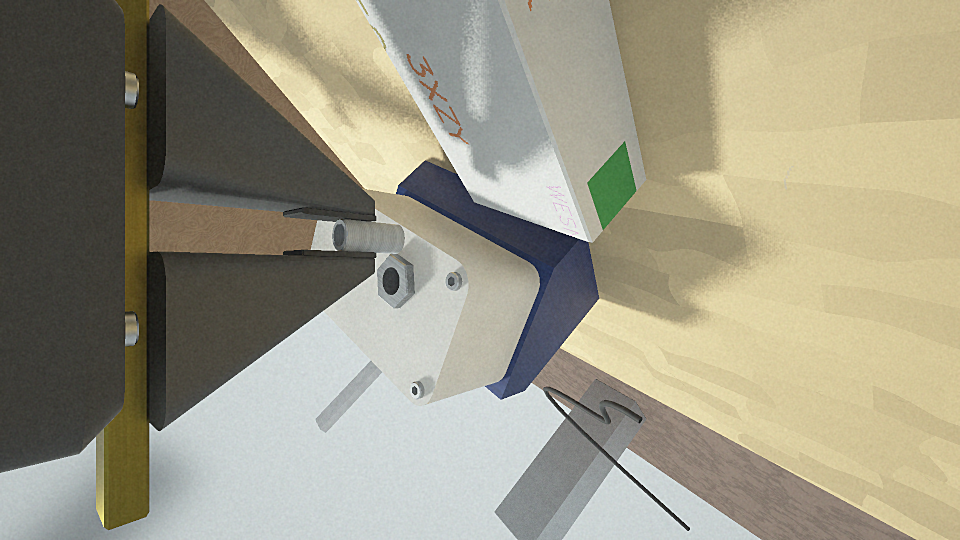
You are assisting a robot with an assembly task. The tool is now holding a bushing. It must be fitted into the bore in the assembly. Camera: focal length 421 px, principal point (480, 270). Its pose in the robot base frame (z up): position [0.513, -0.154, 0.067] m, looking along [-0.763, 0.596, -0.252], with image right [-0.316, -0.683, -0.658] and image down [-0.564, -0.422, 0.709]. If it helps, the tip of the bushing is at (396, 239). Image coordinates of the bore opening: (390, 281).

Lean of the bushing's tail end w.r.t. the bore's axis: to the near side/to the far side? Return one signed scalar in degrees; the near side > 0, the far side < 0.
-4
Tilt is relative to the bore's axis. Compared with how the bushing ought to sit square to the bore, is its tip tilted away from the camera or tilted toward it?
Toward it
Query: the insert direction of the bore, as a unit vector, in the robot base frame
[-0.78, 0.00, -0.62]
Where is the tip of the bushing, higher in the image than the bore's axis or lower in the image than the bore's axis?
Higher
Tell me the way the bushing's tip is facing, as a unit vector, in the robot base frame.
[-0.77, -0.07, -0.64]
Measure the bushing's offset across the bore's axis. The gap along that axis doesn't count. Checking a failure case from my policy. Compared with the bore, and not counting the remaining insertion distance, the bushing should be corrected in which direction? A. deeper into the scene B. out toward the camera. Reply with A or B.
A
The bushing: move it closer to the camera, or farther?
Farther
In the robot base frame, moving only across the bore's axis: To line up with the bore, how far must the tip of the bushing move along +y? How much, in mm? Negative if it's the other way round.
6
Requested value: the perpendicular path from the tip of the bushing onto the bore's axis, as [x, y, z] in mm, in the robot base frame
[-9.8, 5.8, 12.4]
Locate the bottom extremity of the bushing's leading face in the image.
(395, 253)
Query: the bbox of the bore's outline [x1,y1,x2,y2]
[382, 267, 399, 295]
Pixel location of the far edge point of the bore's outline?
(382, 280)
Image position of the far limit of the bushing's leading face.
(388, 239)
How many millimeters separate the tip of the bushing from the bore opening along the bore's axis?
7 mm
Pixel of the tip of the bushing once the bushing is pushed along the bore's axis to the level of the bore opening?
(416, 240)
